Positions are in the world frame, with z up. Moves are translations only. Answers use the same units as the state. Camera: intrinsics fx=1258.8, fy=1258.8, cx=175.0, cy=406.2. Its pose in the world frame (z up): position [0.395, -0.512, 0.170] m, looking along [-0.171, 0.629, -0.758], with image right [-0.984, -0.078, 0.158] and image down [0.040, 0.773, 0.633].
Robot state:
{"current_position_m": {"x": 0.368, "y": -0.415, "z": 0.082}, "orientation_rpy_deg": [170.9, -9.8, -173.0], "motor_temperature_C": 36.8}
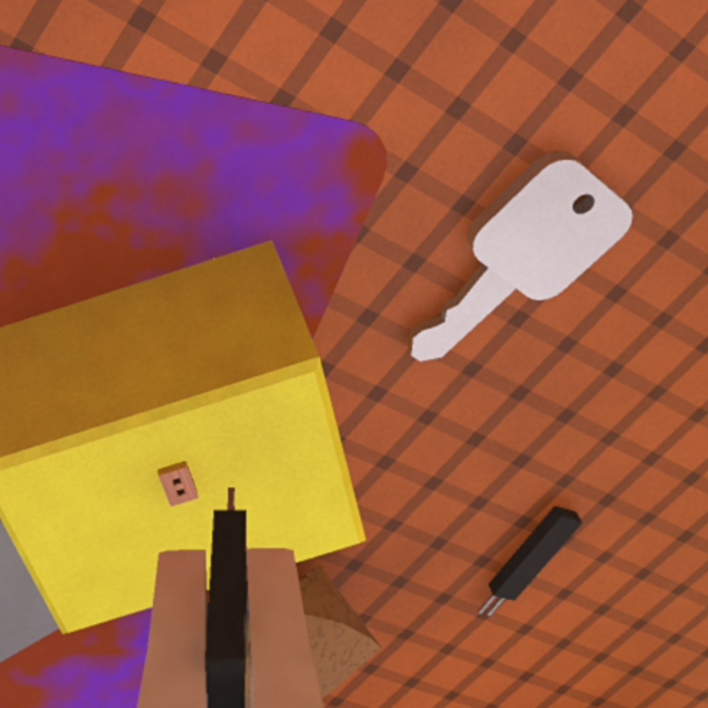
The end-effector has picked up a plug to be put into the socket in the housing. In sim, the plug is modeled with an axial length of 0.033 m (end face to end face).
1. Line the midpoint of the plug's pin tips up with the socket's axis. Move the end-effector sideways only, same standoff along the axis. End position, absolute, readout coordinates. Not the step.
{"x": 0.364, "y": -0.378, "z": 0.082}
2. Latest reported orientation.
[170.9, -9.8, -173.0]
